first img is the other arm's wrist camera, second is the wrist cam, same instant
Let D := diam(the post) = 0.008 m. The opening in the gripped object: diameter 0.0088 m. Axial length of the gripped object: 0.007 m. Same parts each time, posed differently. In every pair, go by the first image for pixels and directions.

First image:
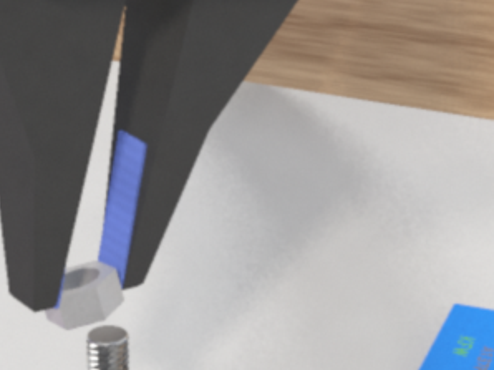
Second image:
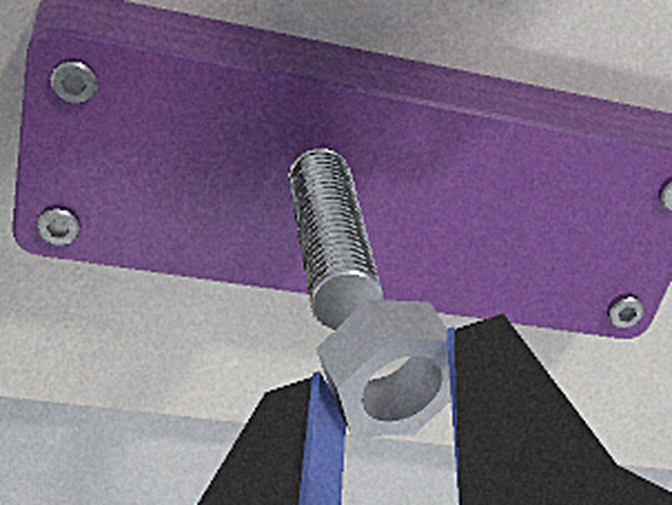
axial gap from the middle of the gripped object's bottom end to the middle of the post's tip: 3.5 mm

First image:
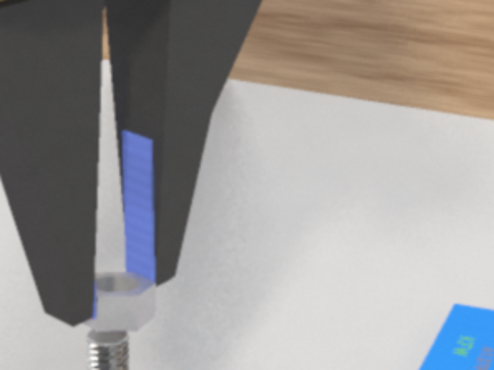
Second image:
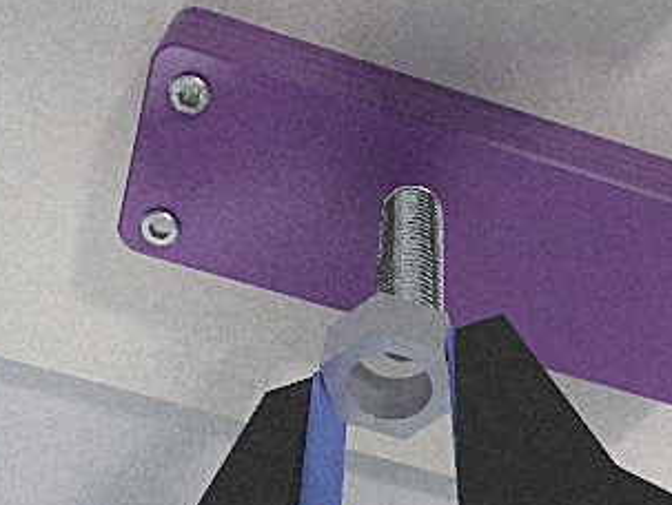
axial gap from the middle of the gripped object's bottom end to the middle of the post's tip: 3.1 mm

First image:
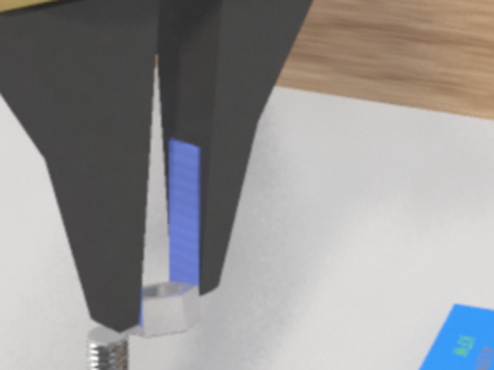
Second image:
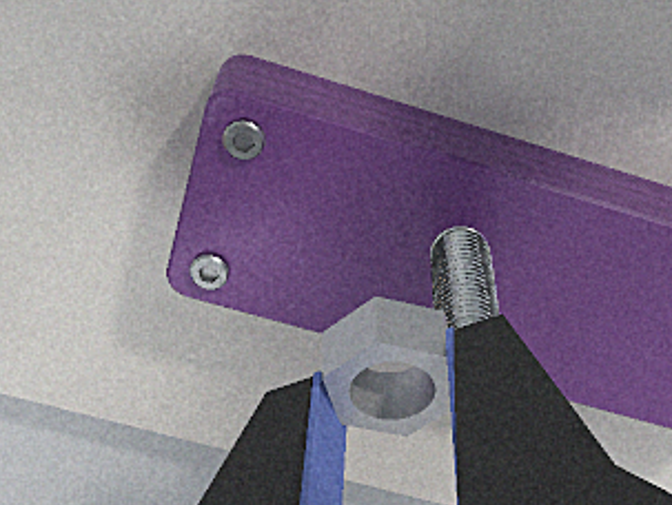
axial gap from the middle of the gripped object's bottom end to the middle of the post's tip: 1.8 mm

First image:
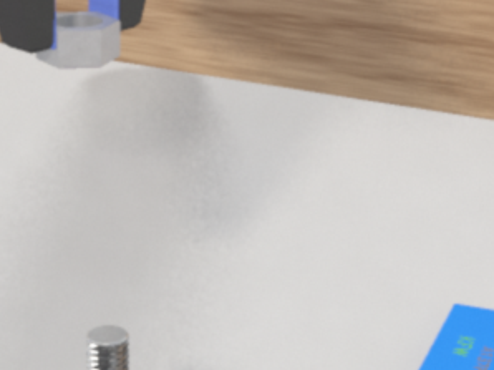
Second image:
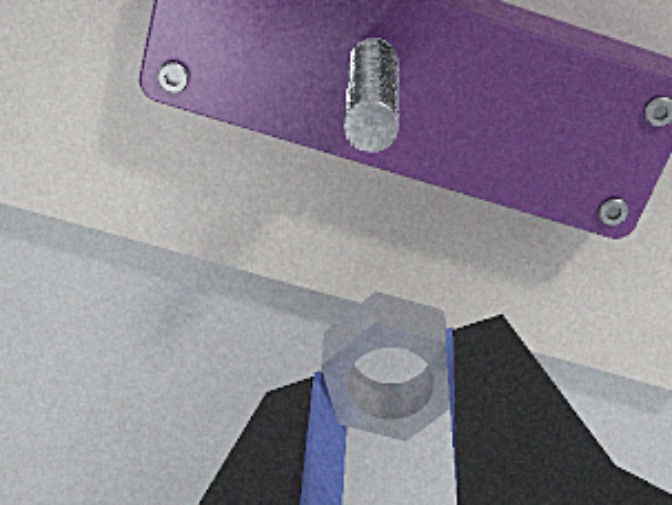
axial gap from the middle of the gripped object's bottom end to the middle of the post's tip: 52.3 mm

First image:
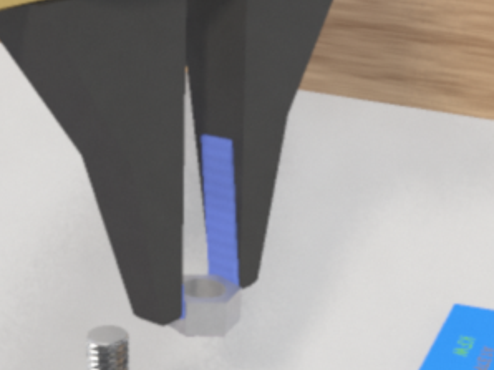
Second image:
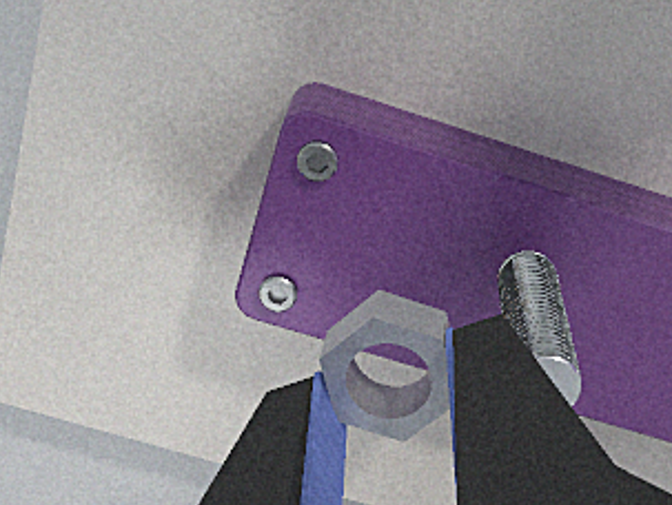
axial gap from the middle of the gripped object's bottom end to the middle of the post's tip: 1.2 mm

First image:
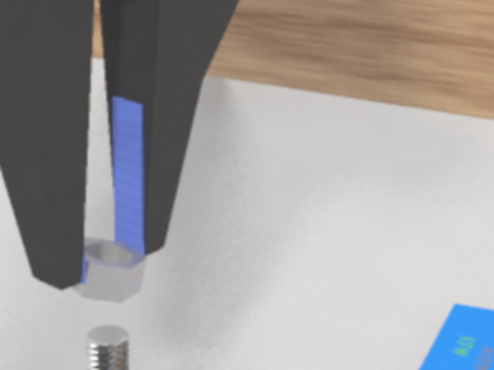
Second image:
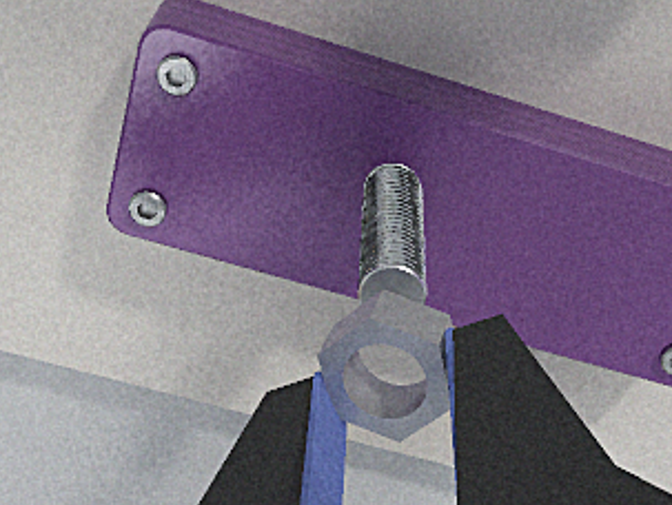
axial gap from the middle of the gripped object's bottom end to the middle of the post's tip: 9.1 mm
